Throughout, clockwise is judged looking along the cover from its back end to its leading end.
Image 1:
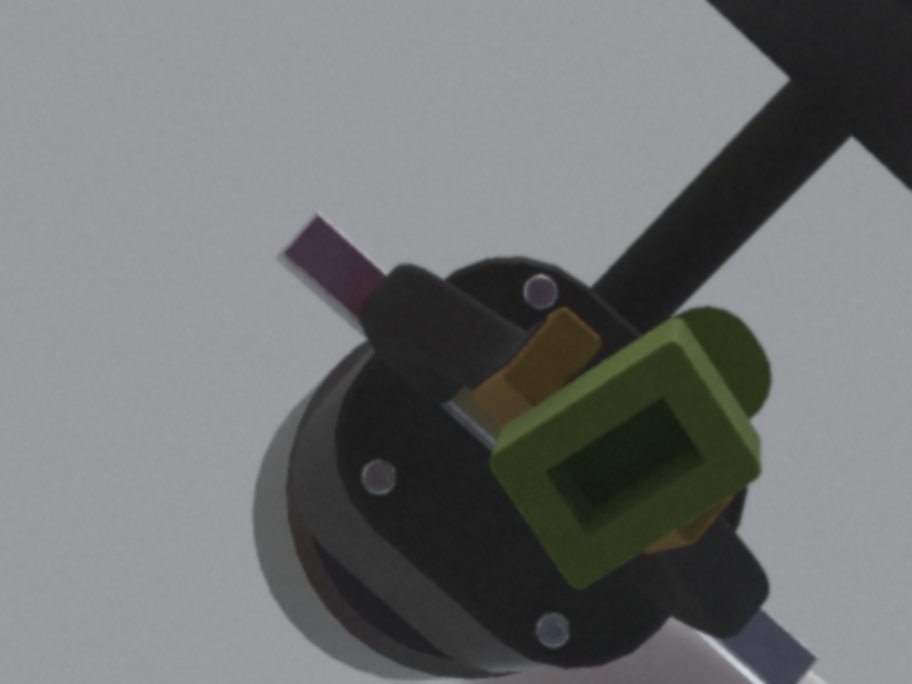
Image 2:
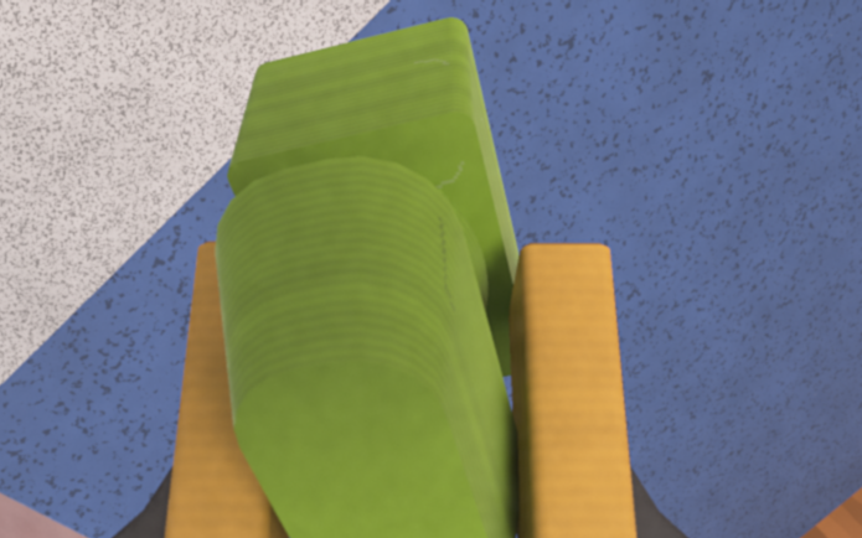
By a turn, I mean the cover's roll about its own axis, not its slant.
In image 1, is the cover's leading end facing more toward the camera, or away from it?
toward
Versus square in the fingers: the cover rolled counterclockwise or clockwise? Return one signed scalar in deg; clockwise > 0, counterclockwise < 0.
-15
